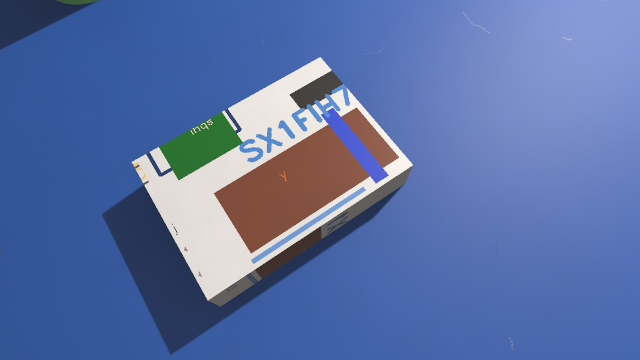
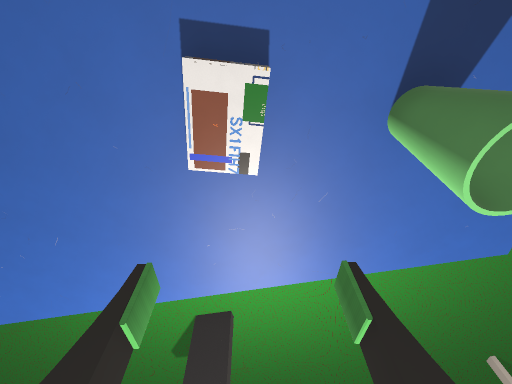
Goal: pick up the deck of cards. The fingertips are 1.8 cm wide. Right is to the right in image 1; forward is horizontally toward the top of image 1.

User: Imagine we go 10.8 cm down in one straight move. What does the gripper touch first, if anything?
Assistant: Nothing
